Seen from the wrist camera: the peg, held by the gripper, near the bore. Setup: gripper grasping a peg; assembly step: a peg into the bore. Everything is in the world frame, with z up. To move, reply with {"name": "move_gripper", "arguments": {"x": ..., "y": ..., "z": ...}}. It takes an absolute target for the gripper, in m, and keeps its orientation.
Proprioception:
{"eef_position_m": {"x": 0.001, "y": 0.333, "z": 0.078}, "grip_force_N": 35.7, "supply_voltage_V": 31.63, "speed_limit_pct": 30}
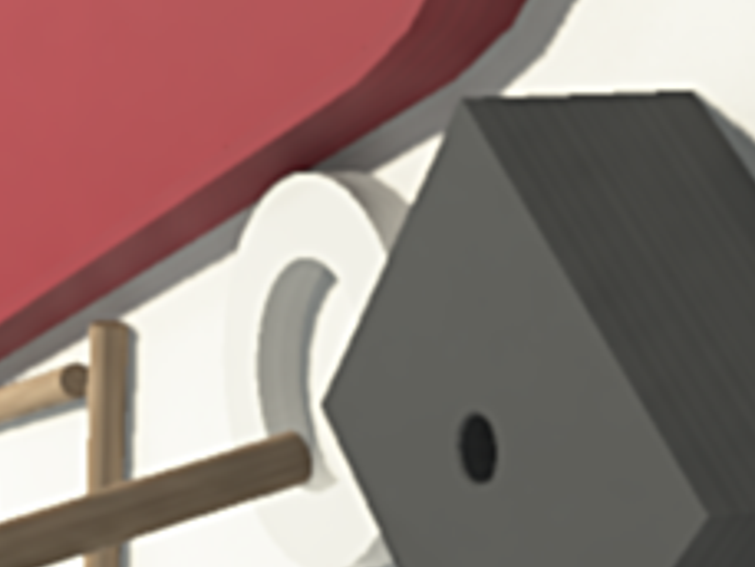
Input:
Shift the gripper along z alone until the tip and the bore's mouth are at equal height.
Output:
{"name": "move_gripper", "arguments": {"x": 0.001, "y": 0.333, "z": 0.076}}
